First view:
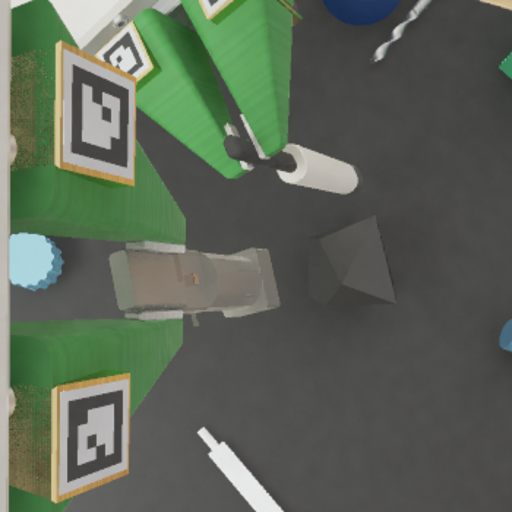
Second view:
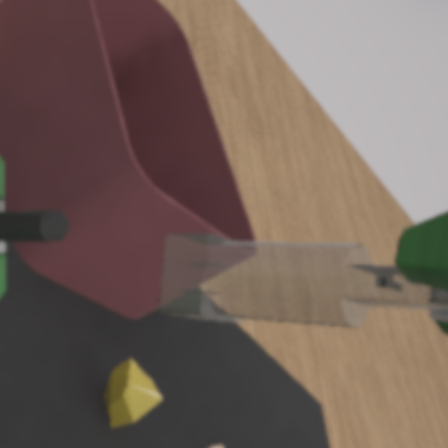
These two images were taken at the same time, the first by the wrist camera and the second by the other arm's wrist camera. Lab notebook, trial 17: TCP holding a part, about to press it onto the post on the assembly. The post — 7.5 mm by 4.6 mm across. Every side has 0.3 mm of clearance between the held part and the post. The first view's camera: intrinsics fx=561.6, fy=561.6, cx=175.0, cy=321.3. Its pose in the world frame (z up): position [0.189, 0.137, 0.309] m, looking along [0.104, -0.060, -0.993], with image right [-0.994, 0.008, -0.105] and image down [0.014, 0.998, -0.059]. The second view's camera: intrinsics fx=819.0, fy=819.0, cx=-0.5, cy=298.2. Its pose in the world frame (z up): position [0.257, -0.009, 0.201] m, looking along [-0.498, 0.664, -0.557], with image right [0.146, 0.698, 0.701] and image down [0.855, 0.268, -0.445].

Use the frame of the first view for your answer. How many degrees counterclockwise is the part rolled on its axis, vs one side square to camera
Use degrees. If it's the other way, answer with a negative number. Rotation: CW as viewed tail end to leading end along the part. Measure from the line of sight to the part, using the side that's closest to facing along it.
16

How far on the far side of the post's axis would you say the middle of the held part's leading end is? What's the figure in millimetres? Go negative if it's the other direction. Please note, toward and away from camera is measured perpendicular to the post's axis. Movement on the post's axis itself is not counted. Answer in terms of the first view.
-12

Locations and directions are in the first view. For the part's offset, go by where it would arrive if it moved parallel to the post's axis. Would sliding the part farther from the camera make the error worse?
No

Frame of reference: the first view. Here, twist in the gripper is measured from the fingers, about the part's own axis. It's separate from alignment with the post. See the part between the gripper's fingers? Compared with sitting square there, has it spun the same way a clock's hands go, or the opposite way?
It has spun the opposite way to a clock's hands, by 16°.

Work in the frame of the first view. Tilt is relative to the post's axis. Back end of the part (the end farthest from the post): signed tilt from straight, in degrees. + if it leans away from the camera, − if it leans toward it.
4°

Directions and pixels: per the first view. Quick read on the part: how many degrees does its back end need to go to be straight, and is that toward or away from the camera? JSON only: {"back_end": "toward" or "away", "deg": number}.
{"back_end": "toward", "deg": 4}

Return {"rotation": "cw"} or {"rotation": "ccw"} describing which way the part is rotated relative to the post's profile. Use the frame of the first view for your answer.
{"rotation": "cw"}

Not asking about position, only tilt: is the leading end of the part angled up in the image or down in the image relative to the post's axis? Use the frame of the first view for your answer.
down

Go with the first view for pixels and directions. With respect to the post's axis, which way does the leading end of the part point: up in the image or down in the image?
down
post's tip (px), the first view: (230, 146)
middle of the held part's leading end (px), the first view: (253, 283)
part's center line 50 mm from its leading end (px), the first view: (148, 280)
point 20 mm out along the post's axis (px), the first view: (197, 136)
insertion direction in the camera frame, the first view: [0.54, -0.13, 0.83]
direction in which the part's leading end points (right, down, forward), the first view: [0.58, -0.04, 0.81]
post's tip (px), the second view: (58, 225)
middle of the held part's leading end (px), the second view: (185, 277)
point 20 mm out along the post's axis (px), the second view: (185, 223)
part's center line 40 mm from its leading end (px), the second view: (417, 288)
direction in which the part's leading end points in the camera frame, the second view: [-0.74, -0.06, 0.67]
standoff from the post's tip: 2 mm
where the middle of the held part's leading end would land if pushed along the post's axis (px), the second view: (173, 277)
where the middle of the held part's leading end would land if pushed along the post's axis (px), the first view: (256, 283)
